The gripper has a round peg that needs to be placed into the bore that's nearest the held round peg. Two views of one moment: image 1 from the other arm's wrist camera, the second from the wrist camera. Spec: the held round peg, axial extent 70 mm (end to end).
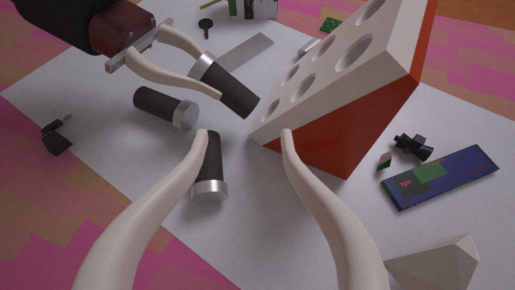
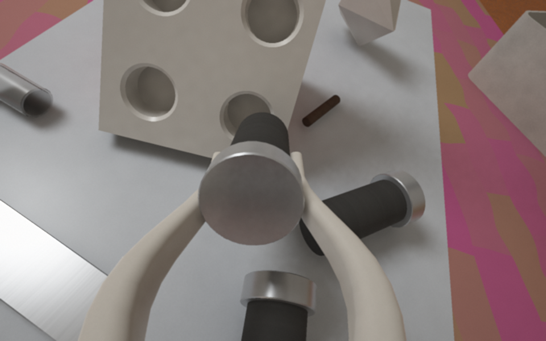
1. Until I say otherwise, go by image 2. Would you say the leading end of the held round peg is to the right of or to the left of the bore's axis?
Right
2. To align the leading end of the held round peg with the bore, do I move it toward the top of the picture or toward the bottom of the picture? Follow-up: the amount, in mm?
6.3 mm up
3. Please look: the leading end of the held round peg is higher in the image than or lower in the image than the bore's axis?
Lower
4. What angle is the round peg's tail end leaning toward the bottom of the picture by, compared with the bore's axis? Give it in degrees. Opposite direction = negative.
1
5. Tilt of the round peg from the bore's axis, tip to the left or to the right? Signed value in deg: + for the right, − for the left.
1
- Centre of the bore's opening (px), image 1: (270, 110)
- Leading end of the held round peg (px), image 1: (251, 108)
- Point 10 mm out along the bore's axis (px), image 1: (263, 104)
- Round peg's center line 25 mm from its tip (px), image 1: (232, 93)
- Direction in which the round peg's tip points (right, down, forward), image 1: [0.78, 0.59, 0.23]
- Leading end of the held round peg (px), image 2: (262, 137)
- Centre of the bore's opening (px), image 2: (247, 119)
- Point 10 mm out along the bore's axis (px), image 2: (245, 123)
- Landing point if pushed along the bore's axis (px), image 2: (263, 129)
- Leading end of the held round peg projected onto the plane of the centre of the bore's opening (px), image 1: (264, 118)
